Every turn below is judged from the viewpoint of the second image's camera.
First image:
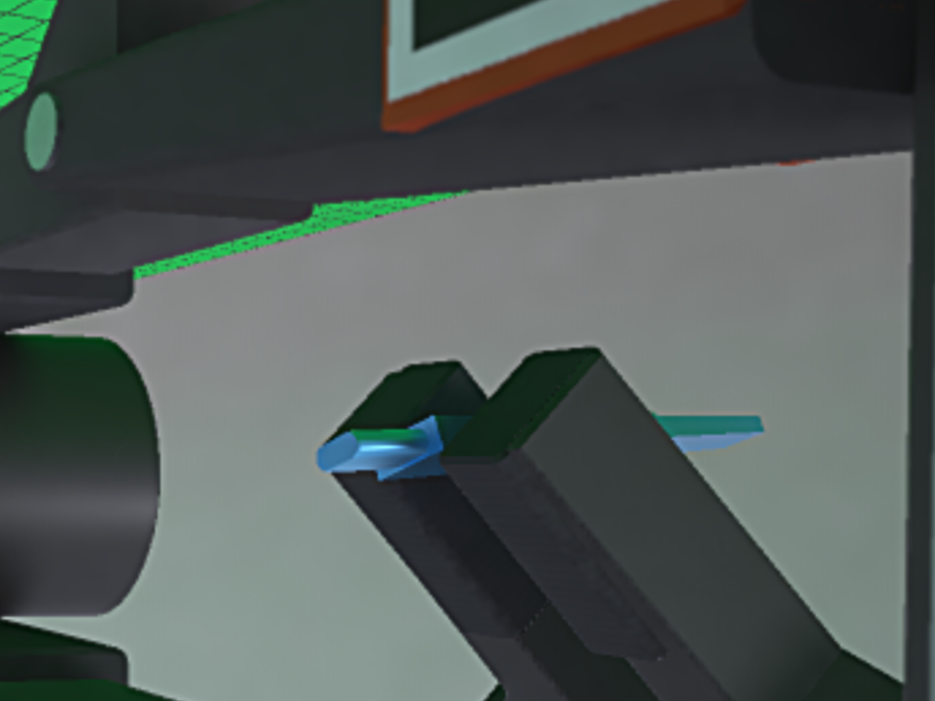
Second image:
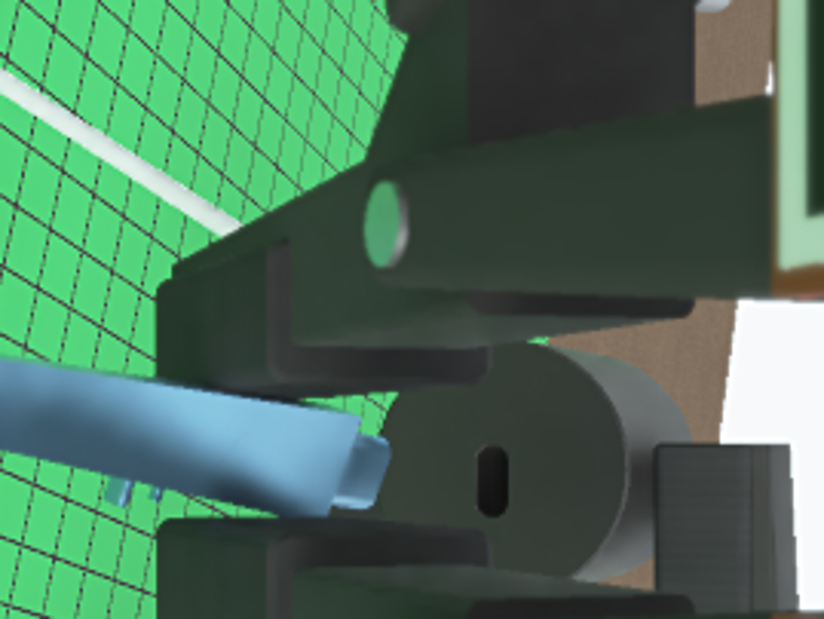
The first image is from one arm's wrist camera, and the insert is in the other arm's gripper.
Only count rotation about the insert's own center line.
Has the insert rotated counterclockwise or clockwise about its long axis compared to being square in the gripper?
Clockwise
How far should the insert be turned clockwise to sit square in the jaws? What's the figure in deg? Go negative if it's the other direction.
-19
